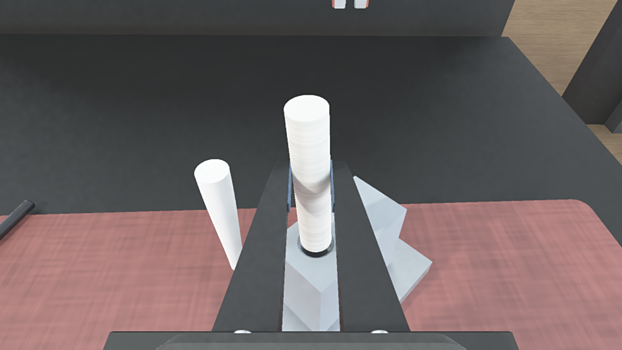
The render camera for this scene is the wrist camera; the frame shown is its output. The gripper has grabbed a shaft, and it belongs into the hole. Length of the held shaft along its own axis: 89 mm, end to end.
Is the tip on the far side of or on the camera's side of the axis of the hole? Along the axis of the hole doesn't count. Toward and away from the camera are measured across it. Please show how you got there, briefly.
Tip at (315, 238), hole at (315, 242)
Gap along the axis ≈ 6.3 mm
Pushed straight in, it lands at (315, 244)
Its miss has a component of 2.8 px towards the camera
Scale that way ≈ 1.45 px/mm
Offset = 2.8 / 1.45 = 1.9 mm
So: camera's side
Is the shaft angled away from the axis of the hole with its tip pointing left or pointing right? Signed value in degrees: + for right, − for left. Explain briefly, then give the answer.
Tip at (315, 238)
50 mm back along its center line: (311, 177)
If it were straight, that would be at (316, 177)
The difference has a component of 5.4 px left
At about 2.14 px/mm, that's 5.4 / 2.14 = 2.5 mm
Its back end leans asin(2.5 / 50) = 3° that way, so its tip points right
So: 3
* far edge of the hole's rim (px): (316, 228)
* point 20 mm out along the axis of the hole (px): (316, 221)
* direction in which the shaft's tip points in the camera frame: [0.05, 0.70, 0.71]
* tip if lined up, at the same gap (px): (315, 235)
